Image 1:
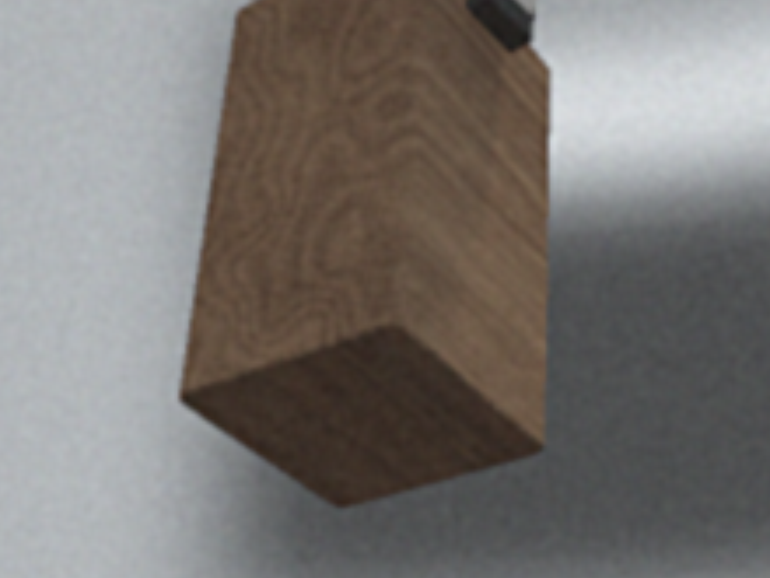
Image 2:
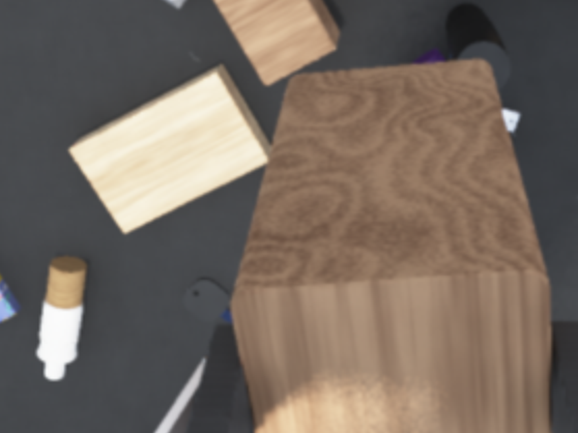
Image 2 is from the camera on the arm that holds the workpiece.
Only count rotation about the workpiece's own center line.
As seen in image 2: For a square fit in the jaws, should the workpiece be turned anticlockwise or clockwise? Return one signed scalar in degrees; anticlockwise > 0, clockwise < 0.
-4.2
